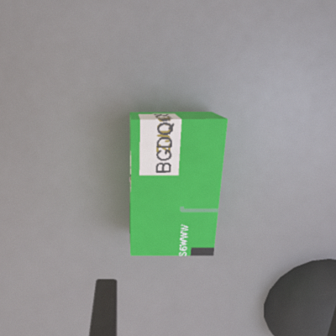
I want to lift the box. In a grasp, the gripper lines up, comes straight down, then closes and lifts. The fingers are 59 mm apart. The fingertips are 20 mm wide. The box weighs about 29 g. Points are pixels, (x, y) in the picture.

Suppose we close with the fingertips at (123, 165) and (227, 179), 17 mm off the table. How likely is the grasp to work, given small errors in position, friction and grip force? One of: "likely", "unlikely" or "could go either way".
likely
